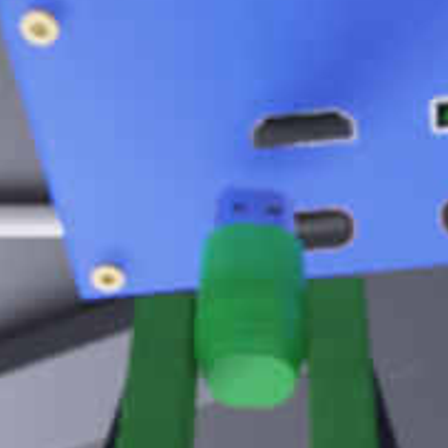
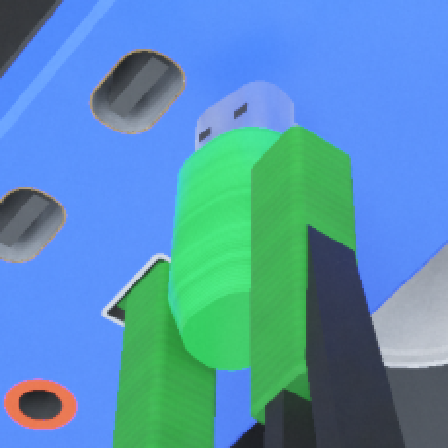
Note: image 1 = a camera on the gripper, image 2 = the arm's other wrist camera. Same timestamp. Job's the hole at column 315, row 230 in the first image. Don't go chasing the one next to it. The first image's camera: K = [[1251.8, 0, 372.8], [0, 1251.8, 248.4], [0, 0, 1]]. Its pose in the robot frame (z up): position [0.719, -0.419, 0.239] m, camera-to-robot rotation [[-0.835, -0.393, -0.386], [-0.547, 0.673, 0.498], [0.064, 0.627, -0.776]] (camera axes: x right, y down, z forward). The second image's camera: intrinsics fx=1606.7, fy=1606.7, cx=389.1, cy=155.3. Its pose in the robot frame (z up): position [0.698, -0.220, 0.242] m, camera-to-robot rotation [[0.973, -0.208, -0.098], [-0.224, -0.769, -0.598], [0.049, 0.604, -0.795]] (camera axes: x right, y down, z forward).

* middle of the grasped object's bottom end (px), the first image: (253, 209)
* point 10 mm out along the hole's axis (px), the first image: (317, 271)
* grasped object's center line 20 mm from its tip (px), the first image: (252, 299)
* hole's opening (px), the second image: (137, 92)
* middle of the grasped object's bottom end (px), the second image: (245, 118)
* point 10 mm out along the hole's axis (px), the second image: (130, 143)
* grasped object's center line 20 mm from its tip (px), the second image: (241, 230)
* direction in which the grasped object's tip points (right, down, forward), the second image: [-0.05, -0.60, 0.80]
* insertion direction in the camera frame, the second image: [-0.05, -0.60, 0.80]
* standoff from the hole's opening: 6.1 mm
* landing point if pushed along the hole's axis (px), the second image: (246, 87)
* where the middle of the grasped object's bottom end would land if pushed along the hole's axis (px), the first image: (254, 184)
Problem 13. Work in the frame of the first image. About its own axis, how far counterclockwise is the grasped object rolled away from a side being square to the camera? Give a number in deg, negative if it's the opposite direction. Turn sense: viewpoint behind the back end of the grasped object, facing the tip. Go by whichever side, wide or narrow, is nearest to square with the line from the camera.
-5
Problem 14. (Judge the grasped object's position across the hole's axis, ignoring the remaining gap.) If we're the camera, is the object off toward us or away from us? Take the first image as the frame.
toward us
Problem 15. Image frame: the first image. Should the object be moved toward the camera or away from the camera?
away from the camera
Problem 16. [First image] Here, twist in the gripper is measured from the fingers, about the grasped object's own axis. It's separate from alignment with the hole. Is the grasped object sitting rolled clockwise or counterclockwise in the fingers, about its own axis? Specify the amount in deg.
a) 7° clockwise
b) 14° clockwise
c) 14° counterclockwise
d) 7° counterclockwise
b
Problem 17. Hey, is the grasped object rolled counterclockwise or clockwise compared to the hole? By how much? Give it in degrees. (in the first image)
14° clockwise
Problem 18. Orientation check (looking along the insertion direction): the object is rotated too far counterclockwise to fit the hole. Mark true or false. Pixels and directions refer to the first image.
False
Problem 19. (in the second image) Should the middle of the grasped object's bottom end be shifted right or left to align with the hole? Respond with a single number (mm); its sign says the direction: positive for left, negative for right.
12.6
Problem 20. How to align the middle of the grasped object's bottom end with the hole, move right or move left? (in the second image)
left
